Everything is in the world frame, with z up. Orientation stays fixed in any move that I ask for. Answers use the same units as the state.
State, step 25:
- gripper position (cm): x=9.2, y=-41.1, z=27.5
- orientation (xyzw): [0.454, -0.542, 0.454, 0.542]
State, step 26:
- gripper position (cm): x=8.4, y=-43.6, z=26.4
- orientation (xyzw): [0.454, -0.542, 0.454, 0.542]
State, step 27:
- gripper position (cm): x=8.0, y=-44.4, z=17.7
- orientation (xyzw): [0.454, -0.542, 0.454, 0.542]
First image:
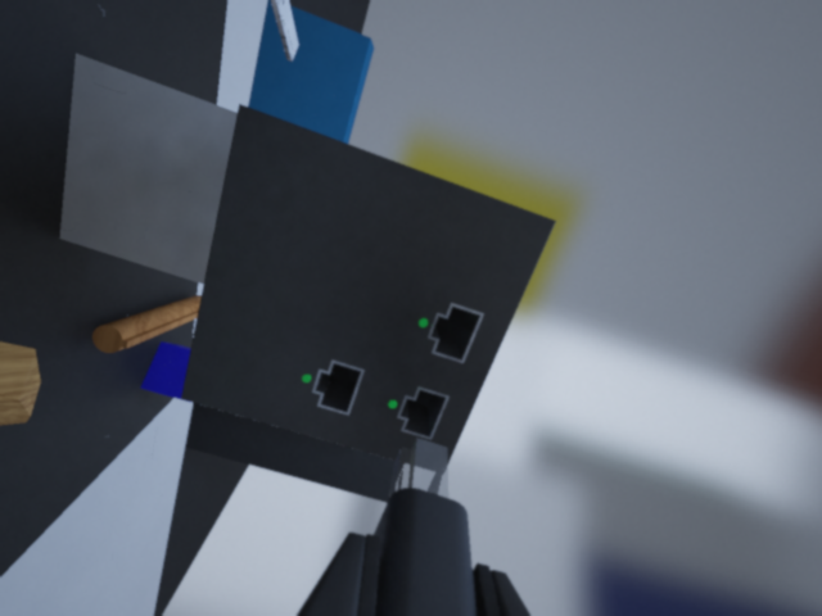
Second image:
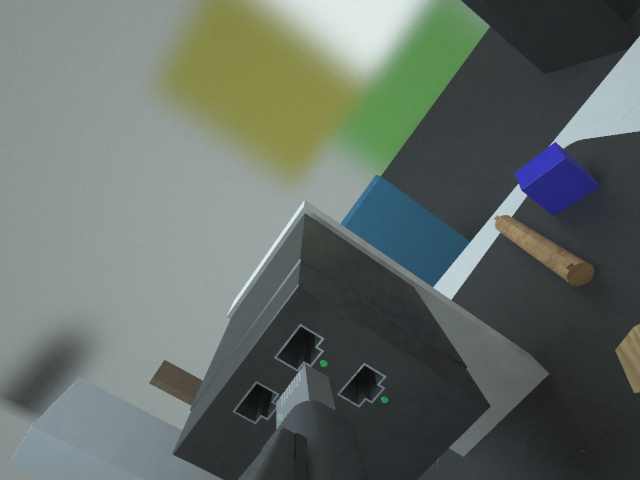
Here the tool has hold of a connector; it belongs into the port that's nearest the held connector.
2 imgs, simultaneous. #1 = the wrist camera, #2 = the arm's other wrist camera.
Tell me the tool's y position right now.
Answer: -44.4 cm
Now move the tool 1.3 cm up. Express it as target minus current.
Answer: x=0.0, y=0.0, z=1.3
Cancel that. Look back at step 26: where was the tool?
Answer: x=8.4, y=-43.6, z=26.4
